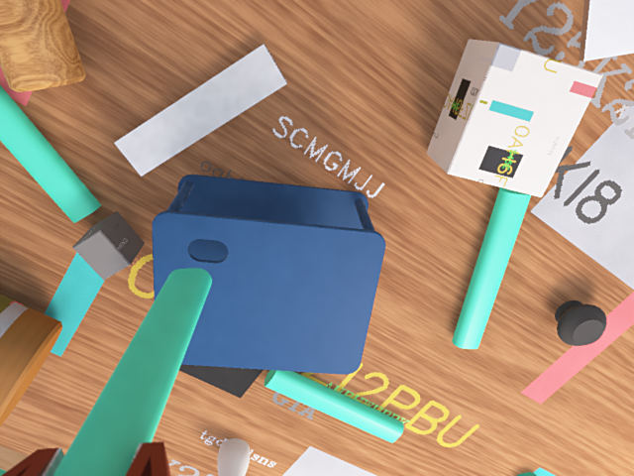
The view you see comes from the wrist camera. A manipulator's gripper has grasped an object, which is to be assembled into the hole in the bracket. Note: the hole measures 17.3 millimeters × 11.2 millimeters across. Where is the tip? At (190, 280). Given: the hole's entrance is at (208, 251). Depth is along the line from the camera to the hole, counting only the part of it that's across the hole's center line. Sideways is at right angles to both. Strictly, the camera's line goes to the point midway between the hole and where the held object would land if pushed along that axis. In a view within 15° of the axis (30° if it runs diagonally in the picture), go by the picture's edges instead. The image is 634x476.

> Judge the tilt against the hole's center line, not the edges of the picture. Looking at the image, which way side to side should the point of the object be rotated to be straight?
Left
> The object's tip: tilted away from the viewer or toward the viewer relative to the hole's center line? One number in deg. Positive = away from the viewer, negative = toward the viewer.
2
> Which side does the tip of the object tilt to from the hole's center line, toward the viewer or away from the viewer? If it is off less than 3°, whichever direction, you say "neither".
neither
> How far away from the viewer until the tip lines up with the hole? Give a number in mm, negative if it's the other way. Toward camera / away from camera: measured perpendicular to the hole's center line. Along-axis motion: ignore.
-3.1
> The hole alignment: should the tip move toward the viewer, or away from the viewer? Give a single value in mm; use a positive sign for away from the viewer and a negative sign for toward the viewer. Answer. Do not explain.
-3.1
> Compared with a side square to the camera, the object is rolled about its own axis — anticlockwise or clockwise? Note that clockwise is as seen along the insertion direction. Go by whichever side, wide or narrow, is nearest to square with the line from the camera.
anticlockwise
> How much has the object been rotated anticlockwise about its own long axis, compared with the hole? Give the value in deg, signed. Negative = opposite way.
10
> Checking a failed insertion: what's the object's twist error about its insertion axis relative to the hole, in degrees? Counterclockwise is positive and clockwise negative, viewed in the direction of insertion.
10°
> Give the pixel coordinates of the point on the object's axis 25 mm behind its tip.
(173, 314)
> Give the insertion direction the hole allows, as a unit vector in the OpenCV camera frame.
[-0.05, -0.44, 0.90]
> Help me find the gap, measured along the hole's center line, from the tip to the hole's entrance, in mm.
21.7
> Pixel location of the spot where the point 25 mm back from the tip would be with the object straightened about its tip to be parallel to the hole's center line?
(175, 318)
